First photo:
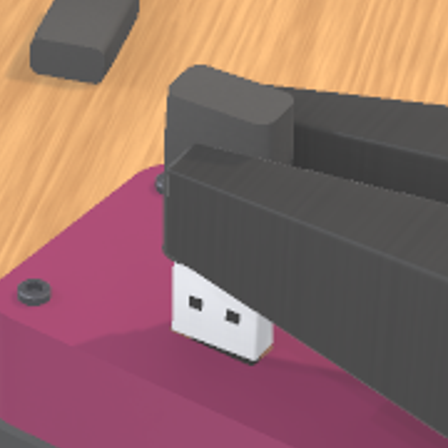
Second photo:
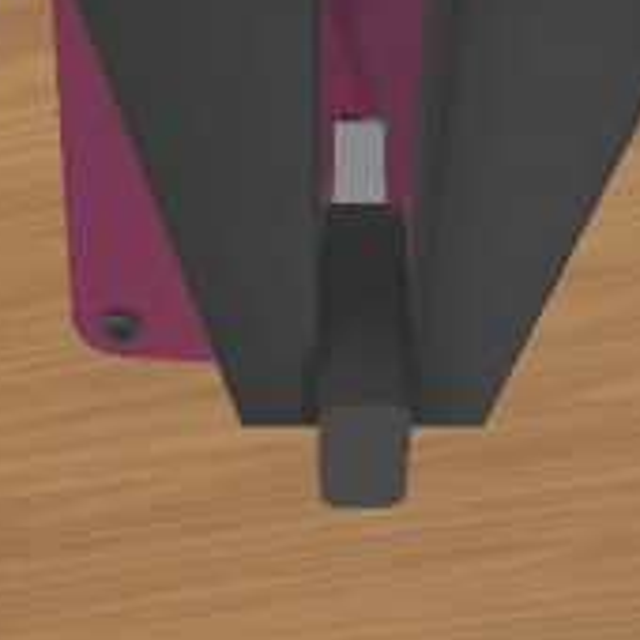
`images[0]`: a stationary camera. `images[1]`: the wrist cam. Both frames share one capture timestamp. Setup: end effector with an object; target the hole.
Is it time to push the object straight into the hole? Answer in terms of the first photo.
Not yet. Twist the object 4 deg clockwise, as seen from its tail end. Then guide it straight in.
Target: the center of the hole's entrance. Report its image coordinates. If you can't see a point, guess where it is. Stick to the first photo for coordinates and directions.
(221, 337)
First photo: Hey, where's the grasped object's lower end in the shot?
(221, 337)
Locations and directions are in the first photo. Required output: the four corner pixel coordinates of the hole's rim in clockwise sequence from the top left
(167, 329), (191, 309), (275, 346), (252, 367)
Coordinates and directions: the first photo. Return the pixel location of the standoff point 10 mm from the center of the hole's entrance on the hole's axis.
(225, 272)
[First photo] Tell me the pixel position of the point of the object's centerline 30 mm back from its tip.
(229, 136)
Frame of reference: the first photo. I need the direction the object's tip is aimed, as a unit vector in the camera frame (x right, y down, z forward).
[-0.03, 0.77, 0.64]
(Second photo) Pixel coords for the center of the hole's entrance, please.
(356, 168)
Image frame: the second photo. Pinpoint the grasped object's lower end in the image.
(357, 169)
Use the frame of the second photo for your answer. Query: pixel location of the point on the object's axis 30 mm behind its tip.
(363, 406)
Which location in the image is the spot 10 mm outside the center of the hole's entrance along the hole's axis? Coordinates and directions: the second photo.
(356, 241)
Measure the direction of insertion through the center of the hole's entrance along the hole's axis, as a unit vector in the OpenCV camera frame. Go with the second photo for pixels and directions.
[0.02, -0.85, 0.53]
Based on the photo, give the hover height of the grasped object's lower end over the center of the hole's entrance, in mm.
0.2 mm
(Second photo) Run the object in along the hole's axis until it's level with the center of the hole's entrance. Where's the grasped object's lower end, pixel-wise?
(357, 167)
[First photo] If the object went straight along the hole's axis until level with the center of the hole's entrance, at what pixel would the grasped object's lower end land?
(221, 338)
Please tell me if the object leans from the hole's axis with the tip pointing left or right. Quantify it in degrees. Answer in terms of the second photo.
Left, 1 deg
